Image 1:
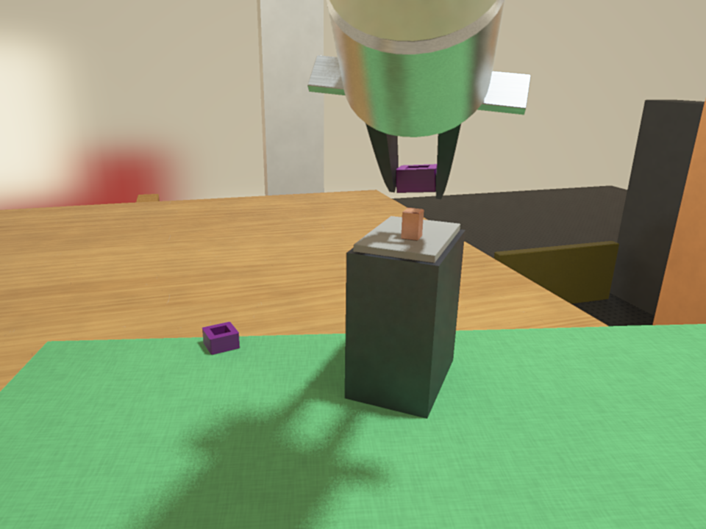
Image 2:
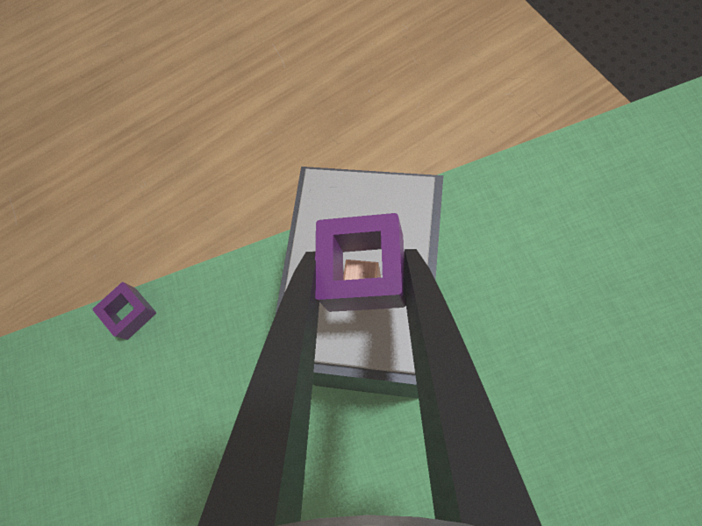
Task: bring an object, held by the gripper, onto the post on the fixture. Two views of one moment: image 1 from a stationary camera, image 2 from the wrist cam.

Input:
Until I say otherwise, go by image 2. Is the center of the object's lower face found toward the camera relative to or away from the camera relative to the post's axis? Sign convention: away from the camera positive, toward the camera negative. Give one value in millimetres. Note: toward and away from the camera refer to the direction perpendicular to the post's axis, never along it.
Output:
-3.9
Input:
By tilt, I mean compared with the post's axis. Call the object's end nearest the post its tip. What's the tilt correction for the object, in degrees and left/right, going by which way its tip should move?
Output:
4° left
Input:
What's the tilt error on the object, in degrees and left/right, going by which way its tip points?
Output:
4° right
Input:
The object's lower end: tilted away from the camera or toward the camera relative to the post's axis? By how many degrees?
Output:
toward, 3°
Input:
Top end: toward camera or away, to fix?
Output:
toward
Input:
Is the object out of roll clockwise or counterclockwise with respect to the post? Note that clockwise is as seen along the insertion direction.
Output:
counterclockwise
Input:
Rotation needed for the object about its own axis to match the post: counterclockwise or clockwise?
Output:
clockwise
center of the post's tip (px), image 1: (413, 210)
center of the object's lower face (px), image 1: (418, 189)
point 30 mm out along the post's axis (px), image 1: (415, 169)
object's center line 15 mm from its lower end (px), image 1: (417, 168)
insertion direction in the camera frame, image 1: [-0.01, 0.94, 0.34]
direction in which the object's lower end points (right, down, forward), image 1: [0.06, 0.96, 0.29]
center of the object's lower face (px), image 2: (365, 271)
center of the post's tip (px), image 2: (359, 275)
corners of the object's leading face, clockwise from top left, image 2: (327, 238), (403, 232), (406, 307), (326, 312)
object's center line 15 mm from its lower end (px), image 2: (357, 256)
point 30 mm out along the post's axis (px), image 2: (351, 250)
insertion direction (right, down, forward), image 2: [0.10, 0.31, 0.94]
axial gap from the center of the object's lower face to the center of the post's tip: 16.1 mm
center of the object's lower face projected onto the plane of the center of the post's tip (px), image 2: (368, 283)
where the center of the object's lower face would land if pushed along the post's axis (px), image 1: (417, 211)
